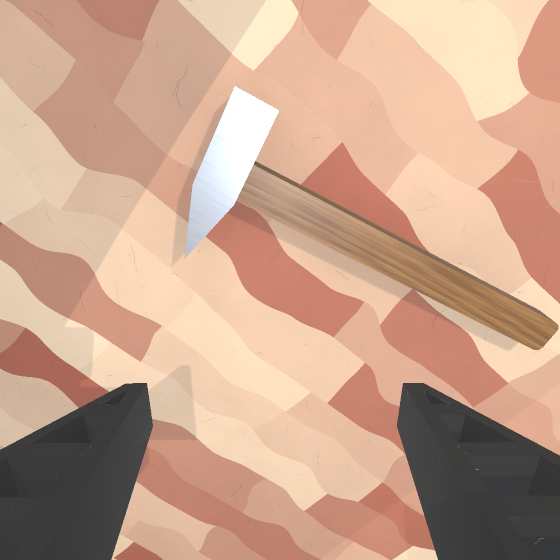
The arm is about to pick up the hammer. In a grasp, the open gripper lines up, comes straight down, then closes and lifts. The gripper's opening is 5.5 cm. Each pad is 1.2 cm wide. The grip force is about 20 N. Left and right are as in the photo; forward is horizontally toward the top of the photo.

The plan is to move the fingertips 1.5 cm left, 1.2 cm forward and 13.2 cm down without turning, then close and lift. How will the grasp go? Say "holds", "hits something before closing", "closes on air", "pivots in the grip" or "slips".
hits something before closing
